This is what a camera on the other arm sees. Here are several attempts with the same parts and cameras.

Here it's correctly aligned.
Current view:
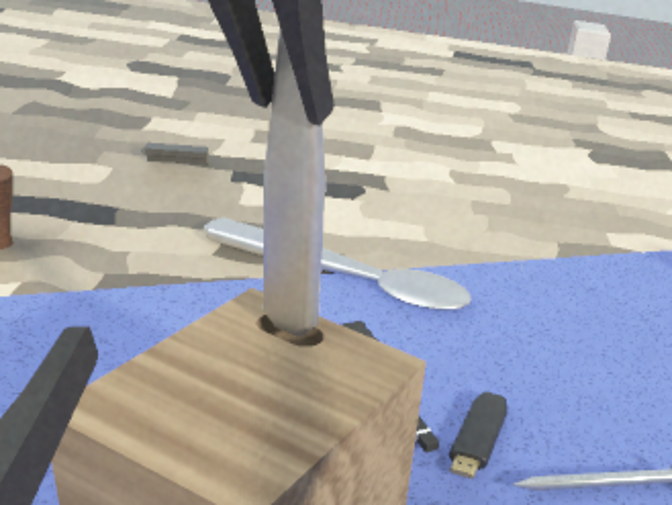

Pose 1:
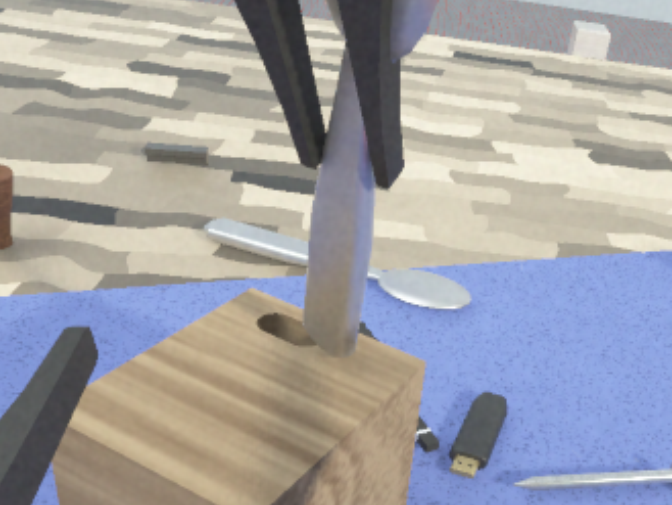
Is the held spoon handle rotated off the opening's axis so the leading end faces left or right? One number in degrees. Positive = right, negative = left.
-1
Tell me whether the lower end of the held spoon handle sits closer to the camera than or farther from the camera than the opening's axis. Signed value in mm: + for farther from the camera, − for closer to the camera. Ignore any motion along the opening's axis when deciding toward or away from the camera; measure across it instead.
-11.2
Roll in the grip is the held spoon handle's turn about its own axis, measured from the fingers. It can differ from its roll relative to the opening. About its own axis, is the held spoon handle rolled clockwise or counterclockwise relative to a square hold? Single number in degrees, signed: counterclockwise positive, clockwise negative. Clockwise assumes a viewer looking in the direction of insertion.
-15
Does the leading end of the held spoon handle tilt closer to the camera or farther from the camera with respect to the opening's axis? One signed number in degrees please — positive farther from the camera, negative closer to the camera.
19
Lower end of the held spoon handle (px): (328, 344)
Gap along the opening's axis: 3.4 mm

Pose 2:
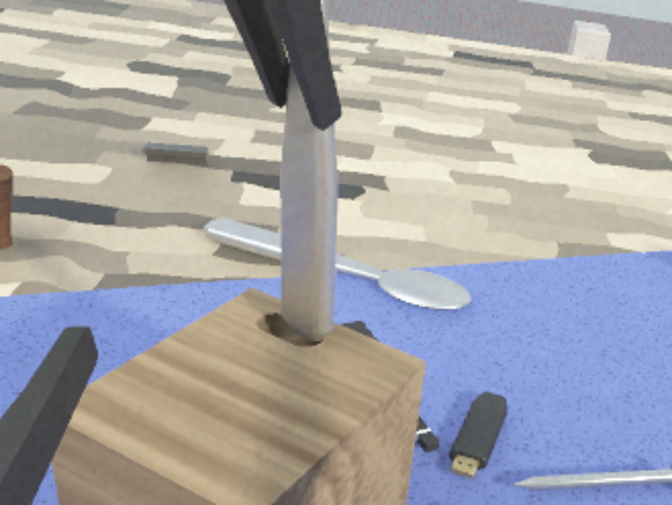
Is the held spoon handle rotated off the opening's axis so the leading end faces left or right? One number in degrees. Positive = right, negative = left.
1
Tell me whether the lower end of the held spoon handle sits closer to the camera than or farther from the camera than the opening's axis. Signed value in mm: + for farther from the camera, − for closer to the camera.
-1.9
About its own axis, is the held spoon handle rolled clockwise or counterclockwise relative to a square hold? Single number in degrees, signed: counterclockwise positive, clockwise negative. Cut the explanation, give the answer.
6
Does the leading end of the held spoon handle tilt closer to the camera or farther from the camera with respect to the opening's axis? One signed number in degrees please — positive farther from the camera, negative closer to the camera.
-1
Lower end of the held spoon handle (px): (307, 333)
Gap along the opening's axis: 0.3 mm

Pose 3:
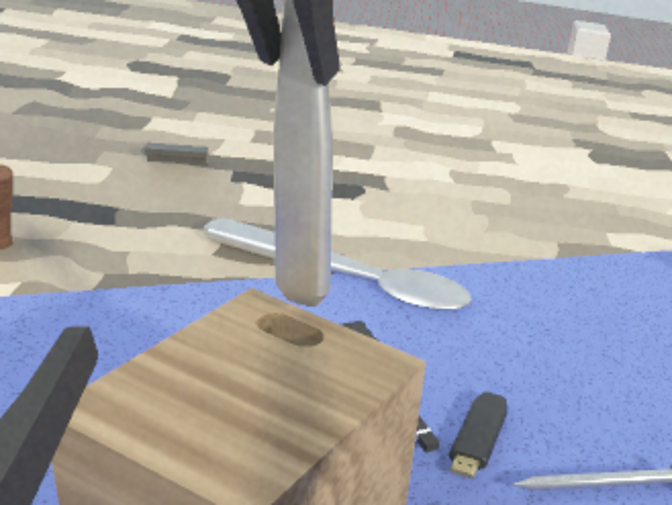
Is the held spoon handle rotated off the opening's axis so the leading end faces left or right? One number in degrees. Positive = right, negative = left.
2
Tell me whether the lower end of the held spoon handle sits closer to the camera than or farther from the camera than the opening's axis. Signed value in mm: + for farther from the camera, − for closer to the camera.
4.2
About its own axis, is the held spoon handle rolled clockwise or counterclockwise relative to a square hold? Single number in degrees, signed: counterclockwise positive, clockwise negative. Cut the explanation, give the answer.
-1
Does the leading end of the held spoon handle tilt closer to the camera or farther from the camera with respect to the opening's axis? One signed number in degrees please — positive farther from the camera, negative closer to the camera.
-8
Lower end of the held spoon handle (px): (302, 301)
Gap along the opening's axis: 6.2 mm

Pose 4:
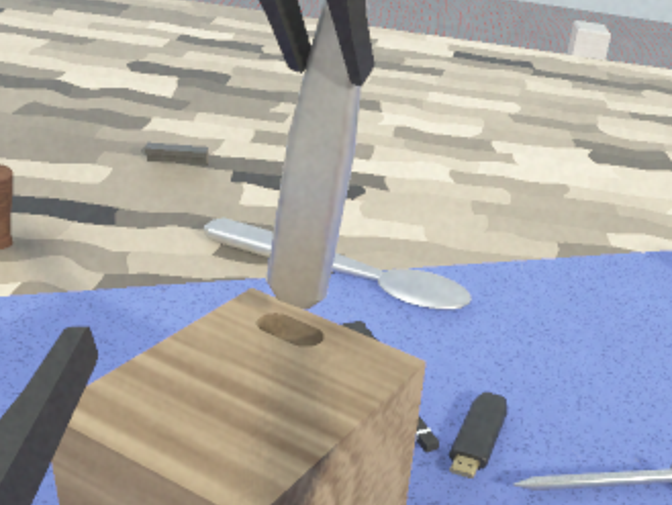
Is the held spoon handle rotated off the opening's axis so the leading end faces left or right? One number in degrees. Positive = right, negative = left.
-7
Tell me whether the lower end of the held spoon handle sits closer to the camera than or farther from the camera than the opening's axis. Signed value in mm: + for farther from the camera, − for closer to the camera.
-2.2
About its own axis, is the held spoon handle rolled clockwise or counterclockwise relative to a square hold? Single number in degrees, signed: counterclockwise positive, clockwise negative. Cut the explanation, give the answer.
9
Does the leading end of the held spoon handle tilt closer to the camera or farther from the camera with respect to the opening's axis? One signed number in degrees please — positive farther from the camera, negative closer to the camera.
-2
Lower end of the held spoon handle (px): (294, 301)
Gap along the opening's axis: 9.9 mm

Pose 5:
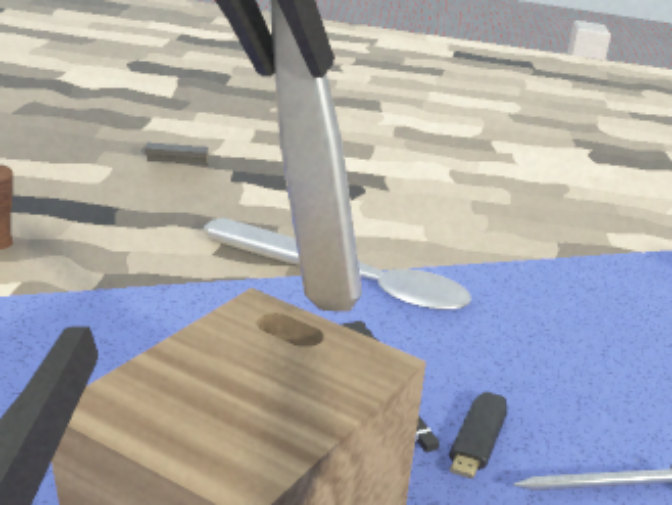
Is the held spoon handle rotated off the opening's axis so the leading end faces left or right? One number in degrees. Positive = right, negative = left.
11
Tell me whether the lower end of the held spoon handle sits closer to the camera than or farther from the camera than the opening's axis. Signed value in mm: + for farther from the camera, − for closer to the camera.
-1.4
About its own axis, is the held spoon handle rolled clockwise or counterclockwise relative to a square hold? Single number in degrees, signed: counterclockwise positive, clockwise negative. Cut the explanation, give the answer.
7
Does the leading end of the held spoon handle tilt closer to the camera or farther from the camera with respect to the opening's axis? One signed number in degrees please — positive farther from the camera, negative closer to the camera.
-9
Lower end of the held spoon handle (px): (335, 308)
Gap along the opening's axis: 8.2 mm

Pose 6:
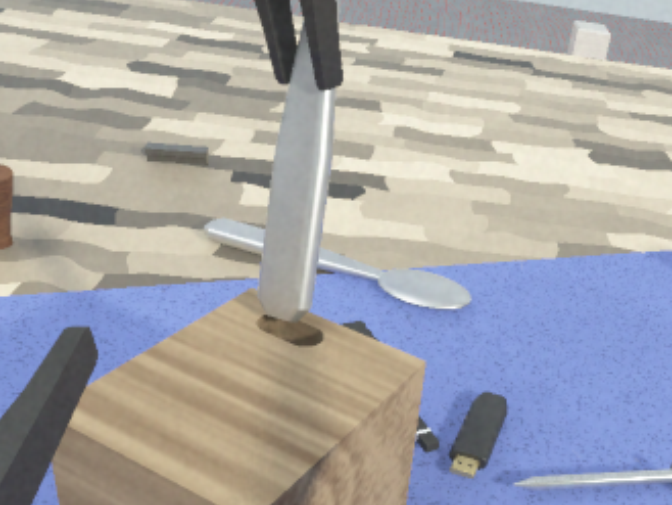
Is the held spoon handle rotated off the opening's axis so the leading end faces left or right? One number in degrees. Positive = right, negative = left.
-6
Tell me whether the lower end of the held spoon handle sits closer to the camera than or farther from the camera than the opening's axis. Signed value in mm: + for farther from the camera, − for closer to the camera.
1.7
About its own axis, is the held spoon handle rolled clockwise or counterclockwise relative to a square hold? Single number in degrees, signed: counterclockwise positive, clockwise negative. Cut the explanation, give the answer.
12
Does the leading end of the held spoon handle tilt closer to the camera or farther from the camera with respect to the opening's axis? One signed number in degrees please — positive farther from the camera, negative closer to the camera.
-20
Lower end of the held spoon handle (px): (281, 317)
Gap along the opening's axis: 2.6 mm

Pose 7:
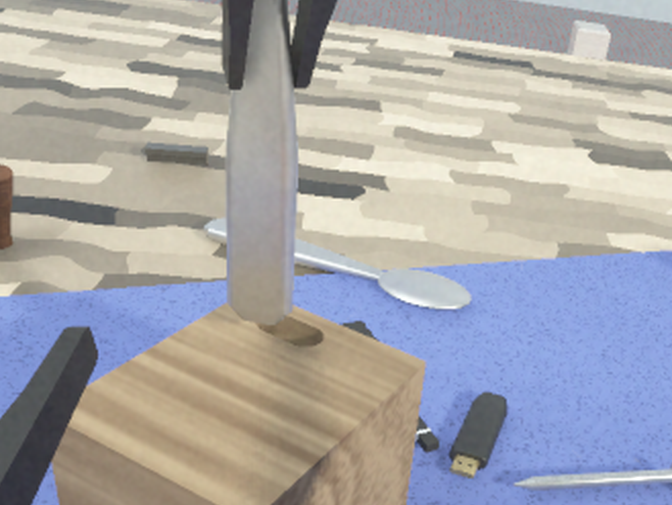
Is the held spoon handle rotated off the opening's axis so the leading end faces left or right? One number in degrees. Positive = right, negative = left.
0
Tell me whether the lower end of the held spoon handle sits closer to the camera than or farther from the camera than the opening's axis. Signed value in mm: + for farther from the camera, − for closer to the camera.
-9.1
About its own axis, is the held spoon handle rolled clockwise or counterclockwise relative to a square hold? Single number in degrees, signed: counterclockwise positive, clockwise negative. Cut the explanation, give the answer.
-31
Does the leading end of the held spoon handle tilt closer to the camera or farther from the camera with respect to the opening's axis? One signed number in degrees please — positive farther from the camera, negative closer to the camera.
0
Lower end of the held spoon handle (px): (259, 318)
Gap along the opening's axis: 9.0 mm
